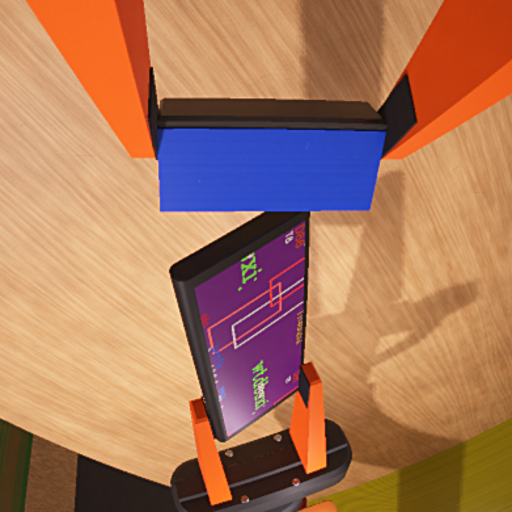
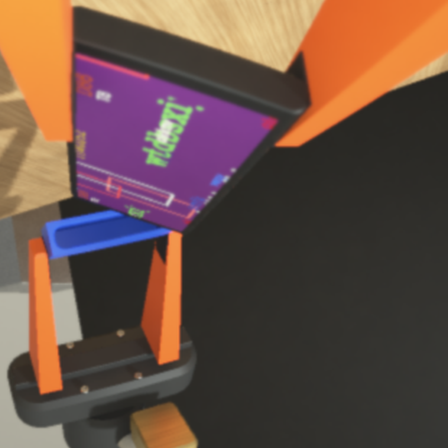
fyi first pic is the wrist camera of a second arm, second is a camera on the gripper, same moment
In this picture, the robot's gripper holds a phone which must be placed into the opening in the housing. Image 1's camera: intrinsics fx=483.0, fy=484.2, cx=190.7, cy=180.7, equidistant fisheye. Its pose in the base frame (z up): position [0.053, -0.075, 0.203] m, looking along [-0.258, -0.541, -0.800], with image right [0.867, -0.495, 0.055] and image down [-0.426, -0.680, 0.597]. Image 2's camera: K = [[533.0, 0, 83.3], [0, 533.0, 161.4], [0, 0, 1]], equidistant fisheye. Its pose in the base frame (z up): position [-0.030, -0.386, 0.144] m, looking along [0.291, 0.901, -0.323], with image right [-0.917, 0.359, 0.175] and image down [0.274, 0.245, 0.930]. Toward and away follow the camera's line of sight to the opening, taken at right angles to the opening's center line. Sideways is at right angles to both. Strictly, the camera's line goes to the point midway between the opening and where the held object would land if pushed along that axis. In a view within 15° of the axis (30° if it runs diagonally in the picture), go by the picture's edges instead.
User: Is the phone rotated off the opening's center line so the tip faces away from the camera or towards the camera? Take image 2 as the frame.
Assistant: away

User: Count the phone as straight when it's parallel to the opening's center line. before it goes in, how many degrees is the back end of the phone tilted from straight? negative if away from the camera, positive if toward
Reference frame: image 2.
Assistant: +5.9°

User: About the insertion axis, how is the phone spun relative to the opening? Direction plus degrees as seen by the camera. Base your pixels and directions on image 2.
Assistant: CW 32.4°

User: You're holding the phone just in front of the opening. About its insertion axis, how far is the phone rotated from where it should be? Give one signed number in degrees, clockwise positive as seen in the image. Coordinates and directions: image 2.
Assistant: +32.4°

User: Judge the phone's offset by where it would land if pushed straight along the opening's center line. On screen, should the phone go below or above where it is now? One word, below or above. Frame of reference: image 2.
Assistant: below

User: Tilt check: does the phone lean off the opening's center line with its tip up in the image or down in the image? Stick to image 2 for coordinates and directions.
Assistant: down

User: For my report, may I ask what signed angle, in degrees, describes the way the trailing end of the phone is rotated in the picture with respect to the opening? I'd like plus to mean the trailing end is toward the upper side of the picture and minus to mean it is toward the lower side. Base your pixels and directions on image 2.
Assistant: +8.9°

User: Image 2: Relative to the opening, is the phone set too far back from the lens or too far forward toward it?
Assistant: Too far back from the lens, 6.1 mm.

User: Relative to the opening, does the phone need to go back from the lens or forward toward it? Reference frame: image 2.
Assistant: Forward toward the lens, 6.1 mm.

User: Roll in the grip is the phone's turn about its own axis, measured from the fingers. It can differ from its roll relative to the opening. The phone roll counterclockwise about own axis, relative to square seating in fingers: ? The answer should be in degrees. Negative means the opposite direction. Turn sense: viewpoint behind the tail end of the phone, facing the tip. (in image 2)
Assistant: -18.6
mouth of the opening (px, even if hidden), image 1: (265, 197)
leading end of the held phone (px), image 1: (243, 234)
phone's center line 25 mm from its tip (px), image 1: (248, 285)
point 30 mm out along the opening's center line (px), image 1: (257, 276)
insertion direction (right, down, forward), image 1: [0.00, -0.87, -0.50]
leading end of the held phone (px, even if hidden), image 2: (131, 207)
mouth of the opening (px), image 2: (114, 226)
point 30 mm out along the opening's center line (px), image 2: (132, 216)
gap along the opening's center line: 16.8 mm
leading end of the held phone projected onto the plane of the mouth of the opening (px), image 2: (122, 213)
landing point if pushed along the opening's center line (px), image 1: (246, 188)
